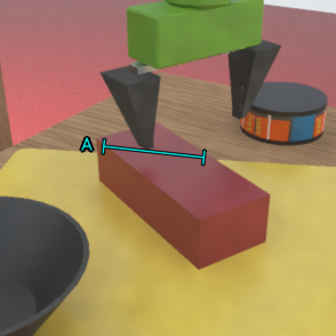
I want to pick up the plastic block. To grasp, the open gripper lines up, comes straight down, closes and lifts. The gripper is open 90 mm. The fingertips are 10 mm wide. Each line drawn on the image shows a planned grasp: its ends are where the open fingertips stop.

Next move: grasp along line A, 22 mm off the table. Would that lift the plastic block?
No.
